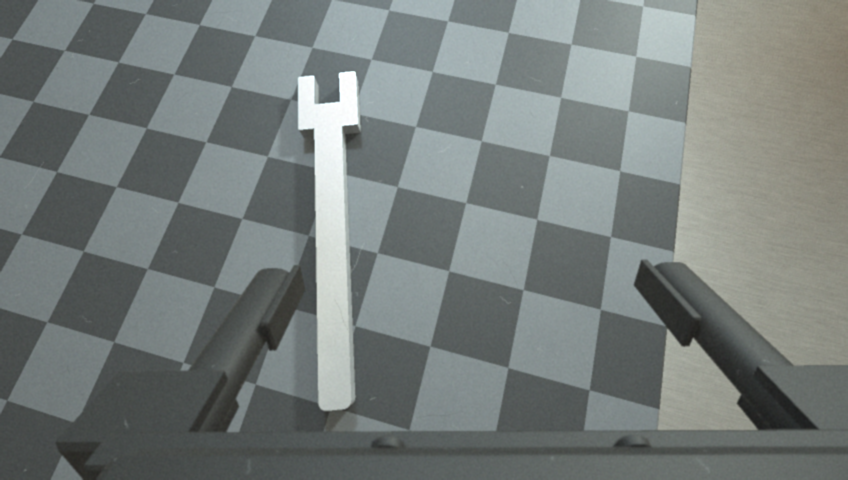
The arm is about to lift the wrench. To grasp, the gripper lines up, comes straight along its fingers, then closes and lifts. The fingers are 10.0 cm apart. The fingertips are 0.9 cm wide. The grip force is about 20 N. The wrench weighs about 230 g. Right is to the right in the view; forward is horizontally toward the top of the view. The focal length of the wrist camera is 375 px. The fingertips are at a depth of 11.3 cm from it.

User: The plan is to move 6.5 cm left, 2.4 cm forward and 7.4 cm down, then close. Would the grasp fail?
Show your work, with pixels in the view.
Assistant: Open fingertips: (231, 257) and (424, 254)
Their height above the table: 1.1 cm
Way in: clear.
The fingers overlap it by 0.2 cm from their tips.
Width at the pads: 1.5 cm
Once gripped, the pads press on it about 5° from head-on.
Weight: about 230 g
Center of mass: (332, 209)
The pads can hold that.
Answer: No
